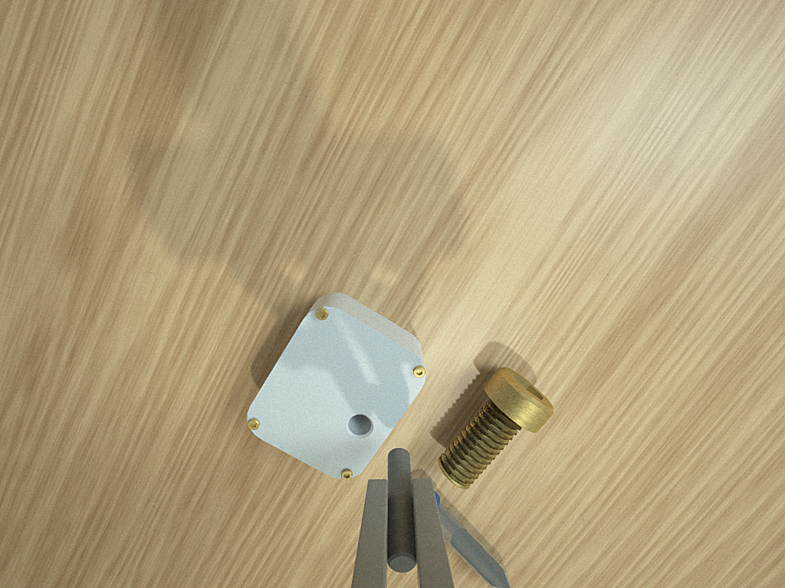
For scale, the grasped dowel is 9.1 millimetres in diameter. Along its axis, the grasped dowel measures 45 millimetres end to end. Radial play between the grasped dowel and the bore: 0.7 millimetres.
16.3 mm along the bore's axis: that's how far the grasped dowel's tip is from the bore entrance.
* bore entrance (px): [359, 426]
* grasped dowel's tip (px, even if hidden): [398, 455]
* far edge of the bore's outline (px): [359, 436]
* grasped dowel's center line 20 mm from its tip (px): [400, 495]
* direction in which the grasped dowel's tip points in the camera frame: [-0.01, -0.38, 0.92]
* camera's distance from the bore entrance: 19.5 cm
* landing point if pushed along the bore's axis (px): [398, 432]
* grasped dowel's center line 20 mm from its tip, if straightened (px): [399, 489]

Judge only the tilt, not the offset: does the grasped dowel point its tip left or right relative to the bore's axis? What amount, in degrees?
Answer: left, 1°

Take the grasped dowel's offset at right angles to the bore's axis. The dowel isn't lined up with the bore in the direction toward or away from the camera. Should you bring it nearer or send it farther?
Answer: Nearer

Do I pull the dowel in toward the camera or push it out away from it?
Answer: Pull it in toward the camera, 2.3 mm.

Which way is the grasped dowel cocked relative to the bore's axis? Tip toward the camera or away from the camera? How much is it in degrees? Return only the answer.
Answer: toward, 9°

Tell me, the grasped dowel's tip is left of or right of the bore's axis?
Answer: right

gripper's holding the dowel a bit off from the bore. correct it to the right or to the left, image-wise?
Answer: to the left
